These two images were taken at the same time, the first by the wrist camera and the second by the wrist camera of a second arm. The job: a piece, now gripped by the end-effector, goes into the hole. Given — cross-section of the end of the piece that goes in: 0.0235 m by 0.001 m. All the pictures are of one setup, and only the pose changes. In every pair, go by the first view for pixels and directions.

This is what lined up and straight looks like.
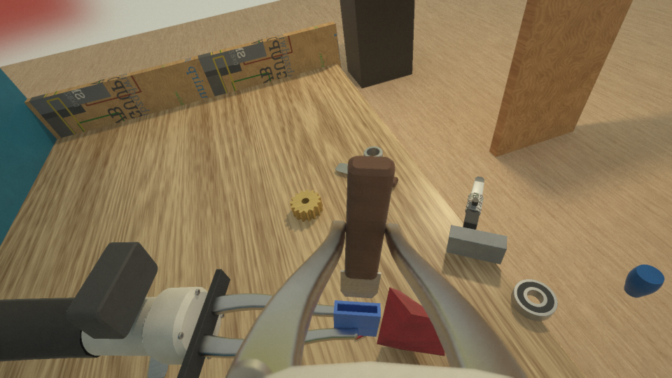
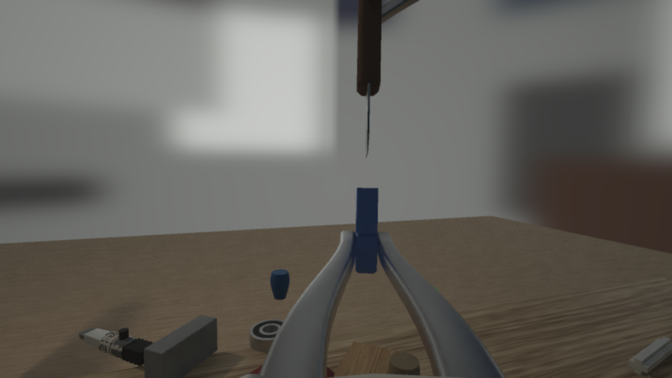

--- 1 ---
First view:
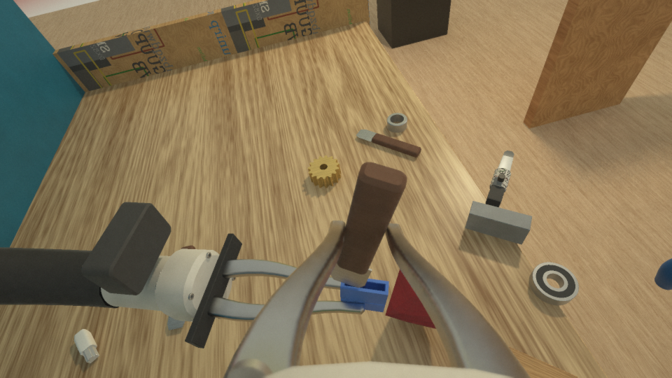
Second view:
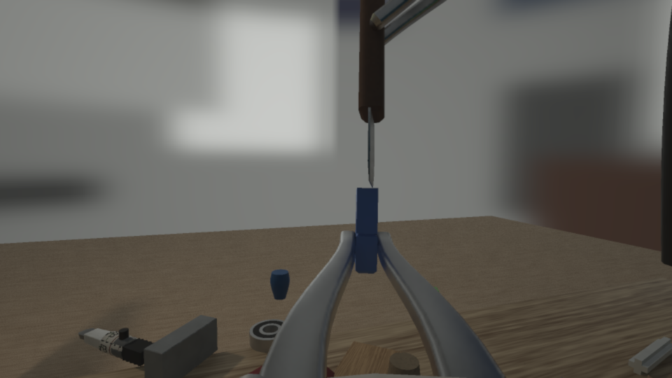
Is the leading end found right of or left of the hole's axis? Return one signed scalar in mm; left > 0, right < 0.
12.5

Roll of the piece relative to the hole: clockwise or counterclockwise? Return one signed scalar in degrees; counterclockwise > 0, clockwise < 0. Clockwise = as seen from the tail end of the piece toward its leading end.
-8

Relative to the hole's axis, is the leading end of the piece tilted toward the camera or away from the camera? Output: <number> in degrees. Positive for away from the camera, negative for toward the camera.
0

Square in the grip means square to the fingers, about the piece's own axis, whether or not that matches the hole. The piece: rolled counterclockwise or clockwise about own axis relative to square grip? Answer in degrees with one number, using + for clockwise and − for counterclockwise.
13

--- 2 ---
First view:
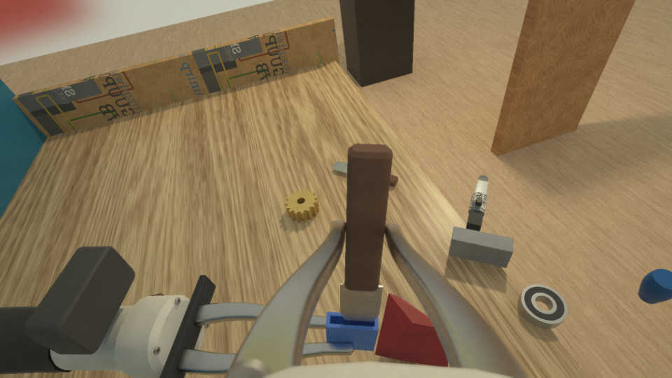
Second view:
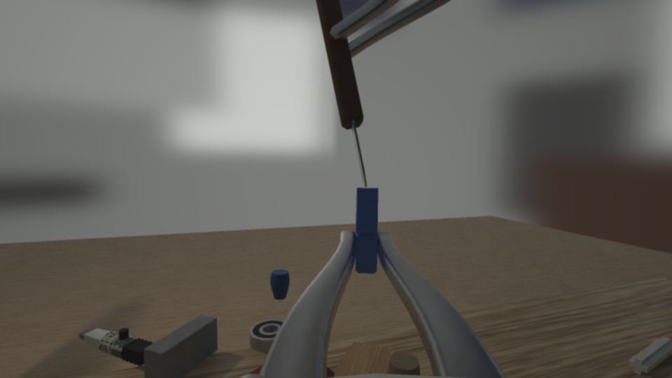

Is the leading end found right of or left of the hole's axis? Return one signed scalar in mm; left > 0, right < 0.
-4.2

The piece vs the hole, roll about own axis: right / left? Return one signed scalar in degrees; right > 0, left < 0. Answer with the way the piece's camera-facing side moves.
0

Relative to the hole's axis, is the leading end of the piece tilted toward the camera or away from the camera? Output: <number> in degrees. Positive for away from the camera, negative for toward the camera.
-13

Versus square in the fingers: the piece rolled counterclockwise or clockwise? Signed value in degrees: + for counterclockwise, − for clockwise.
0
